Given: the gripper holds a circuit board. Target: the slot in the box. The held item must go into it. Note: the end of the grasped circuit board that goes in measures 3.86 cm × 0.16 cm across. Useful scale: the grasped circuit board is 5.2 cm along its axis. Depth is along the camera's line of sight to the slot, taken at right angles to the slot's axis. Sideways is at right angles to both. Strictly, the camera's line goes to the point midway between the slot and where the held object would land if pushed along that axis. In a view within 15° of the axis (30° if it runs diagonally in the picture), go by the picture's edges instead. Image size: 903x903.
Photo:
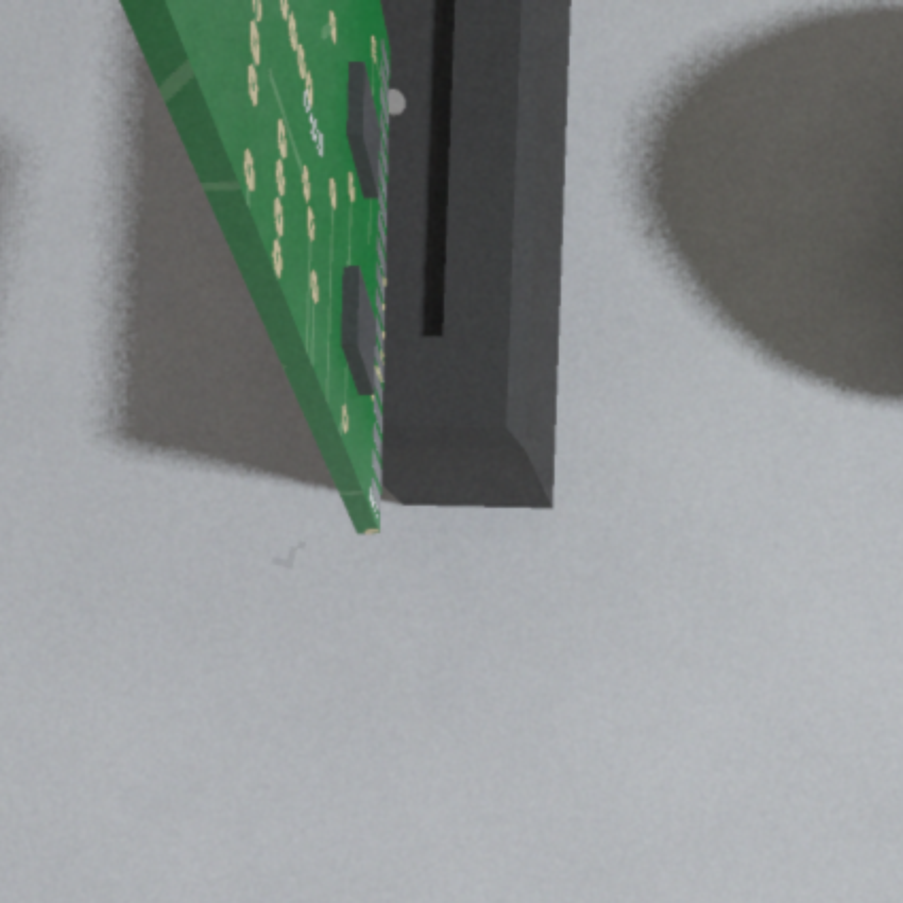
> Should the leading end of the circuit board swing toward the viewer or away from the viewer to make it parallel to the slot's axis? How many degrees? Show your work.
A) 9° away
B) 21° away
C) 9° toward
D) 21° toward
Leading end at [374, 283]
20 mm back along its center line: [322, 98]
If it were straight, that would be at [300, 163]
The difference has a component of 52.8 px away from the viewer
At about 16.76 px/mm, that's 52.8 / 16.76 = 3.2 mm
Its top leans asin(3.2 / 20) = 9° that way, so its leading end points toward the viewer
Answer: A
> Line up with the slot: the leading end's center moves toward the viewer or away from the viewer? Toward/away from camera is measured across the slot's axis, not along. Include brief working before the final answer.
Leading end at [374, 283], slot at [438, 103]
Gap along the axis ≈ 15.9 mm
Pushed straight in, it lands at [415, 349]
Its miss has a component of 211.0 px toward the viewer
Scale that way ≈ 11.79 px/mm
Offset = 211.0 / 11.79 = 17.9 mm
Answer: away
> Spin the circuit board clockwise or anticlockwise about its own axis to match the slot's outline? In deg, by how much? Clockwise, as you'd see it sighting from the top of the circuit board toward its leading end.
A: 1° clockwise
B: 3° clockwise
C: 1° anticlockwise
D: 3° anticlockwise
B
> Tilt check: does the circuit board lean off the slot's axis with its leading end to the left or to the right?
left
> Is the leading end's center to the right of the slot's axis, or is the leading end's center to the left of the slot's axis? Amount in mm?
left, 10.3 mm
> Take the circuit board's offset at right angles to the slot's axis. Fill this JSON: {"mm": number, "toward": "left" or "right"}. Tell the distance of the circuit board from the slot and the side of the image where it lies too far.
{"mm": 10.3, "toward": "left"}
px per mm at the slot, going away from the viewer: 11.7
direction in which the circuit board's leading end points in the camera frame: [0.01, 0.21, 0.98]
